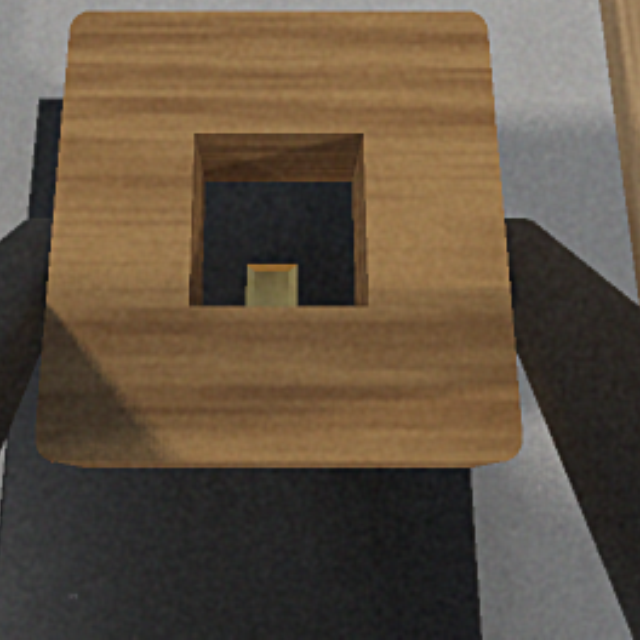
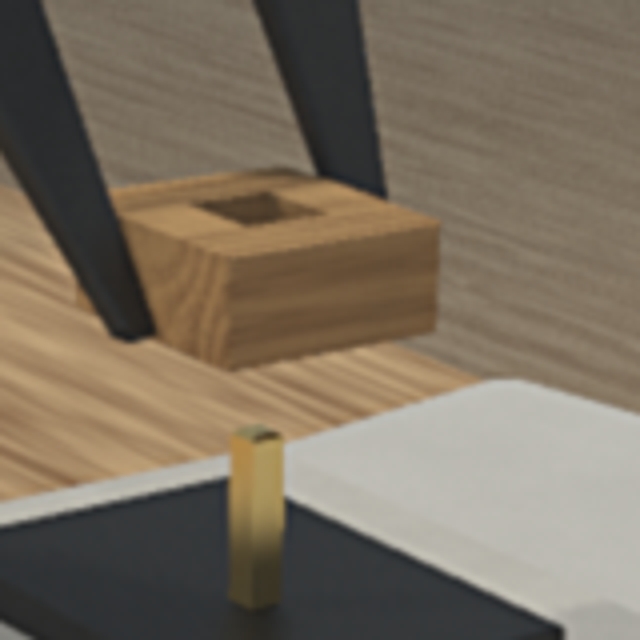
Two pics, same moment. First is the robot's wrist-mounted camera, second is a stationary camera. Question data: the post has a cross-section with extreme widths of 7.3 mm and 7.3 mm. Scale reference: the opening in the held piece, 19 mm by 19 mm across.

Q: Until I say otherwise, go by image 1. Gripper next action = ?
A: It's lined up and straight, so slide it straight on.
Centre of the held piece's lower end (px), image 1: (278, 255)
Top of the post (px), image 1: (271, 288)
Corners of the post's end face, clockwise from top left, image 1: (254, 271), (288, 271), (289, 306), (254, 306)
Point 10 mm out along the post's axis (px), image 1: (271, 275)
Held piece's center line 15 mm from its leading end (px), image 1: (278, 228)
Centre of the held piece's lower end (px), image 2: (256, 318)
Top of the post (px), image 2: (257, 429)
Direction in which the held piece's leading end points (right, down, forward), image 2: [-0.07, 0.90, 0.43]
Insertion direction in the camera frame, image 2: [-0.06, 0.90, 0.43]
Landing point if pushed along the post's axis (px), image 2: (254, 430)
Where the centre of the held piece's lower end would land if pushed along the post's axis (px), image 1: (278, 286)
